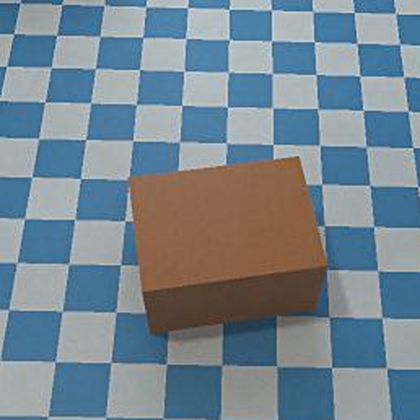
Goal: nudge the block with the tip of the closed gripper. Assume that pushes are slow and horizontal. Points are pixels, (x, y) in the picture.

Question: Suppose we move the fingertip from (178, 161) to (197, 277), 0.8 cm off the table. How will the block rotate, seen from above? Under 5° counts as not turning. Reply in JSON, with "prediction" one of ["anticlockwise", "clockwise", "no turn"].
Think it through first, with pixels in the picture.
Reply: In the picture, it goes mostly down.
The center of mass is at (224, 245). Projected to the push's height, it's at (223, 259).
The push's line passes left of the center of mass.
Pushing down, left of the center of mass, turns it counterclockwise.
Answer: {"prediction": "anticlockwise"}
